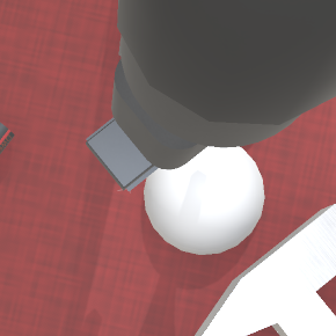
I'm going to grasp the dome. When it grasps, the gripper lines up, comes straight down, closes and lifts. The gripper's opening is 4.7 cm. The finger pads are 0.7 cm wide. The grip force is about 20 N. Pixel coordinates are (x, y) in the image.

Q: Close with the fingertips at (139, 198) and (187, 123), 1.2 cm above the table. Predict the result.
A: A finger catches its edge, and pushes it aside.
